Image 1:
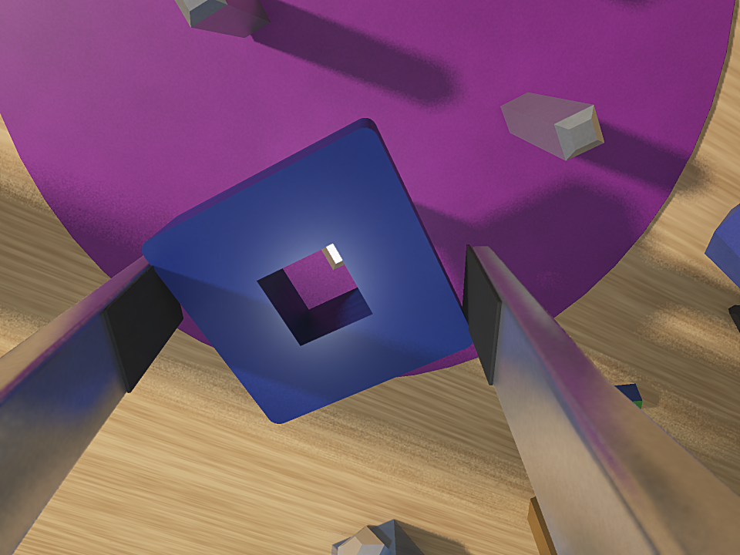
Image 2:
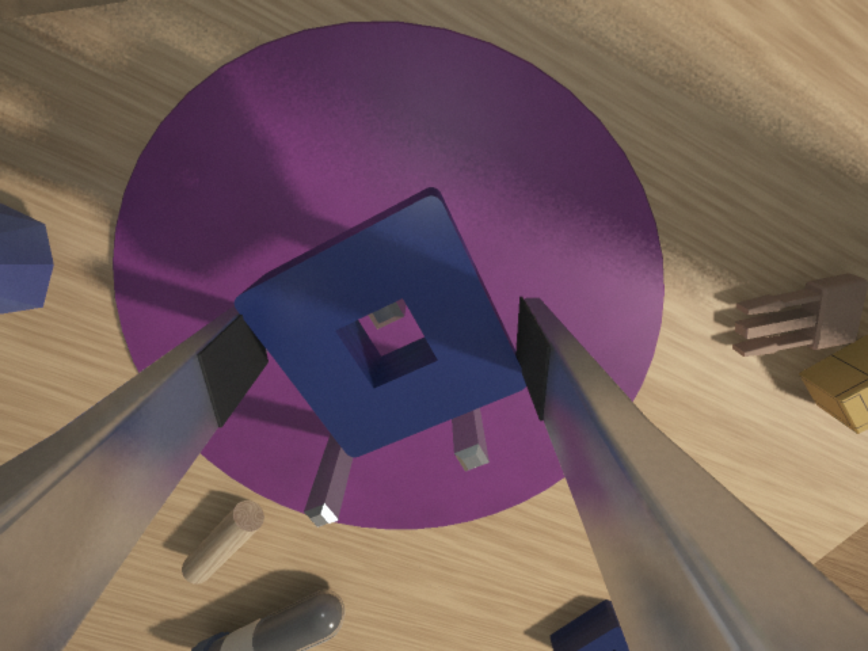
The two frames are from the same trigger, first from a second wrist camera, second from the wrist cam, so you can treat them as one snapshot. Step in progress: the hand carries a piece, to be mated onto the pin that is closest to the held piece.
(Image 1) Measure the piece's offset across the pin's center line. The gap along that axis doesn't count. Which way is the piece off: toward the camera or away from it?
Away from the camera, 2.0 mm.

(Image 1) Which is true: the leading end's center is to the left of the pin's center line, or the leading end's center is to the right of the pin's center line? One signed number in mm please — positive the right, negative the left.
-3.4

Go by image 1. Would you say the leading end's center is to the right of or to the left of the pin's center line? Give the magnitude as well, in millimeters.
3.4 mm left

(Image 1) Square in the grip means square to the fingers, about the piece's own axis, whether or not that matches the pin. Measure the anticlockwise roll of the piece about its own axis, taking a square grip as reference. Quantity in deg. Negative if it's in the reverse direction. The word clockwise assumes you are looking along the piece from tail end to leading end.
+25.4

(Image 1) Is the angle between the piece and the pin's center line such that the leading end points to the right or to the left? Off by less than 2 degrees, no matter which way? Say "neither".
neither
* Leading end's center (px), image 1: (322,265)
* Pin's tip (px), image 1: (340,250)
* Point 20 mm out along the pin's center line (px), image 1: (334,286)
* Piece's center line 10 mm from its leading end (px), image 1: (318,284)
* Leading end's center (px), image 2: (393,317)
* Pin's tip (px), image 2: (382,313)
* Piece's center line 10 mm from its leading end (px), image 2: (389,334)
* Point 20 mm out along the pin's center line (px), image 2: (372,346)
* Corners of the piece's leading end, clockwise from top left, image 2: (257,277), (436,182), (518,354), (360,421)
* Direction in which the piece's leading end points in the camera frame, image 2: [0.00, -0.42, 0.91]
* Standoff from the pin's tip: 6.2 mm
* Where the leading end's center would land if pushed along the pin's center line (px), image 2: (395,308)
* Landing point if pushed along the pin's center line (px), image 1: (324,255)

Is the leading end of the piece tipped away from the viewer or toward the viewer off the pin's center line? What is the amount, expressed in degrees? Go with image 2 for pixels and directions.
0.1 degrees away

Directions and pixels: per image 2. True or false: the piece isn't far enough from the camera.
True

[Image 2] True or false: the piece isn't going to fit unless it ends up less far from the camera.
False
